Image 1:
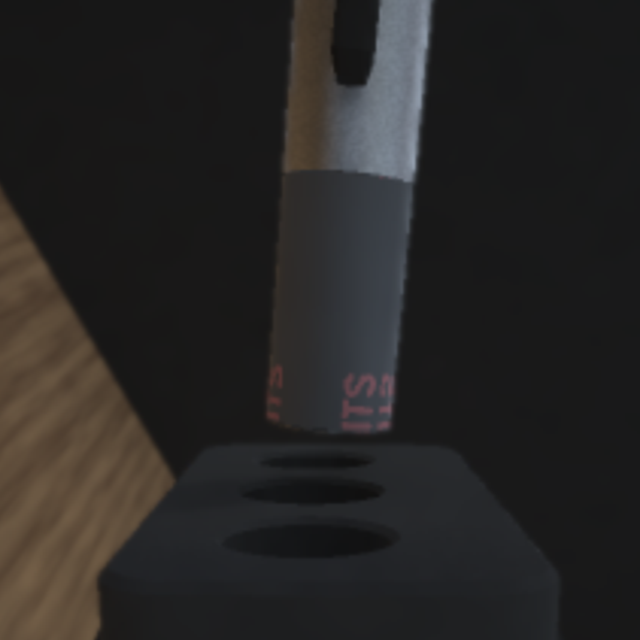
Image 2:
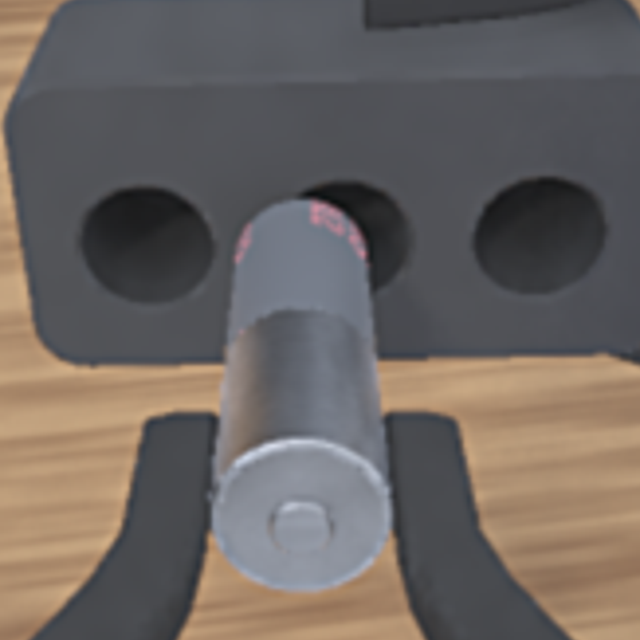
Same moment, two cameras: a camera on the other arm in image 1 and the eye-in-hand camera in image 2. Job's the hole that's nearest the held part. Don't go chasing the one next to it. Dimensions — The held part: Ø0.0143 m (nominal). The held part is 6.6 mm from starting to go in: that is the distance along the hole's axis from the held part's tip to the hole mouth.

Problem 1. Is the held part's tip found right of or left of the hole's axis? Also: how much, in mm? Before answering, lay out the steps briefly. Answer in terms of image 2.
Tip at (300, 259), hole at (343, 245)
Gap along the axis ≈ 6.6 mm
Pushed straight in, it lands at (300, 232)
Its miss has a component of 42.6 px left
Scale that way ≈ 8.65 px/mm
Offset = 42.6 / 8.65 = 4.9 mm
Final answer: left, 4.9 mm
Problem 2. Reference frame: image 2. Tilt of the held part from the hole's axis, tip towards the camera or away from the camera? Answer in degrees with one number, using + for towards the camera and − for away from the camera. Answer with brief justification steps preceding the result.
Tip at (300, 259)
50 mm back along its center line: (301, 521)
If it were straight, that would be at (305, 562)
The difference has a component of 40.2 px towards the camera
At about 9.79 px/mm, that's 40.2 / 9.79 = 4.1 mm
Its tail end leans asin(4.1 / 50) = 5° that way, so its tip points away from the camera
Final answer: -5
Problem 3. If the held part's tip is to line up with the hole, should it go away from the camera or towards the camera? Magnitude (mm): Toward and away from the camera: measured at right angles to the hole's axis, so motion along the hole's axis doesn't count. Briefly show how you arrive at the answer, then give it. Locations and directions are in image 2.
Image 2: tip at (300, 259), hole at (343, 245)
Image 1: tip at (327, 426), hole at (311, 489)
Let g be the gap along the axis, d the offset away from image 2's camera, and s the offset to the right in image 2
s ≈ -4.9 mm
In image 2 it looks 1.2 mm out along the axis: 0.47 g + 0.88 d + 0.03 s = 1.2
In image 1 it looks 7.4 mm out along the axis: 0.98 g - 0.18 s = 7.4
Solving: g = 6.7 mm, d = -2.0 mm
Final answer: away, 2.0 mm
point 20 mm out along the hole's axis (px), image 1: (310, 306)
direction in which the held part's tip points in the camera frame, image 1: [-0.09, 0.97, 0.25]
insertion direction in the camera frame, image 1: [0.00, 0.97, 0.25]
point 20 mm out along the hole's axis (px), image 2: (350, 336)
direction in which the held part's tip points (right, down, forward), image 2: [-0.01, -0.47, 0.88]
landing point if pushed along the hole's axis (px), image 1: (327, 482)
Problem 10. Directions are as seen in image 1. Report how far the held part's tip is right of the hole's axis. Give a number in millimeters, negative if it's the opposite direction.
1.9
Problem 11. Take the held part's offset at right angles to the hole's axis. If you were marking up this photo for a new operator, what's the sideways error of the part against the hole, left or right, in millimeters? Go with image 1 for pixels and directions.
Right, 1.9 mm
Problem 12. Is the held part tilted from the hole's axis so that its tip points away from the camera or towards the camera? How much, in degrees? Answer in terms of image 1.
0°
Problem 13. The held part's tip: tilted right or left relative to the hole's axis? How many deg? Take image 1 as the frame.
left, 5°
